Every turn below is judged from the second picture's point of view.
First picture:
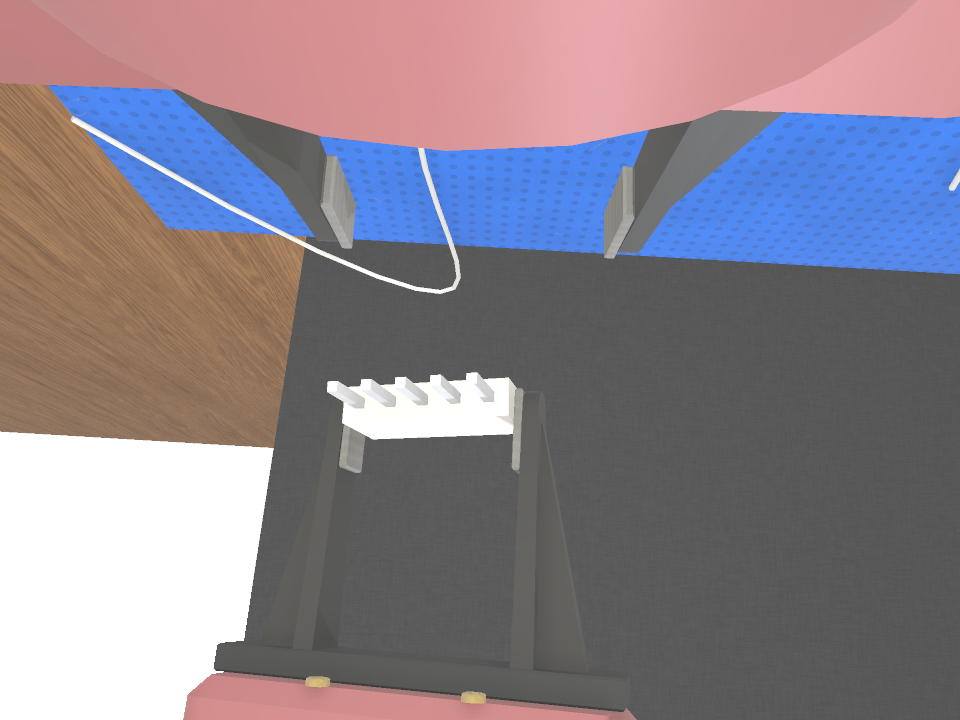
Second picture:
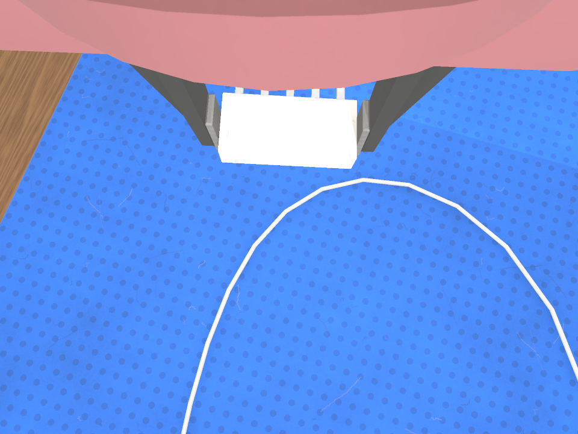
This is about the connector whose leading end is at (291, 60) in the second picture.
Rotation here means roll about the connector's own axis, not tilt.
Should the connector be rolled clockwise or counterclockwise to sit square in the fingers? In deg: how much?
counterclockwise, 2°
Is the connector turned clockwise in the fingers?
yes
